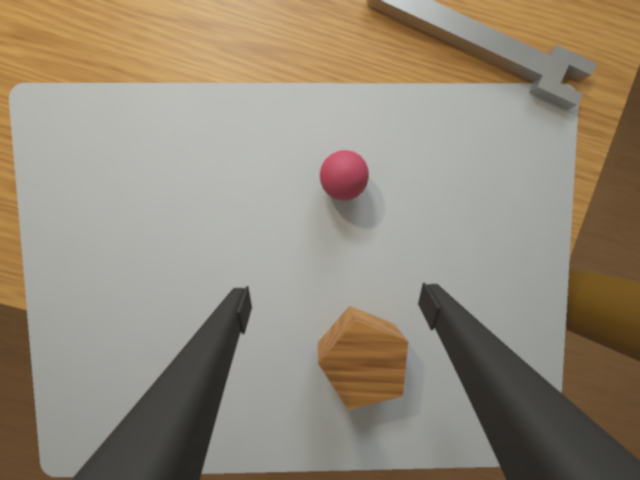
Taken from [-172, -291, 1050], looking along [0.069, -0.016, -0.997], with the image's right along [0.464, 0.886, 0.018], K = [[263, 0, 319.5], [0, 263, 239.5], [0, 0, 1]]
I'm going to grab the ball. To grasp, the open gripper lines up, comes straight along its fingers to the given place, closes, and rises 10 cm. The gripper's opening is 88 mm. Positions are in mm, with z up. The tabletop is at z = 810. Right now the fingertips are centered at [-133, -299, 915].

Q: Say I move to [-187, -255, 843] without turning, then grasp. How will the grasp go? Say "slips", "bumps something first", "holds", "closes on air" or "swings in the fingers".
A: slips

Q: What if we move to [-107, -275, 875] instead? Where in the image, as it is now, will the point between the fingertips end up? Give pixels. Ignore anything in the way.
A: [379, 295]

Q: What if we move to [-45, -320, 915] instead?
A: [376, 452]

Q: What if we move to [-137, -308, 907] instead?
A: [317, 291]

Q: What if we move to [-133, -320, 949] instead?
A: [294, 343]

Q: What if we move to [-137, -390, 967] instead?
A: [98, 453]

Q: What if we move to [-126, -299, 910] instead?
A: [340, 302]

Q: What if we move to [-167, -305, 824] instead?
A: [302, 234]

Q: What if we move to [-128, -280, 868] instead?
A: [358, 270]
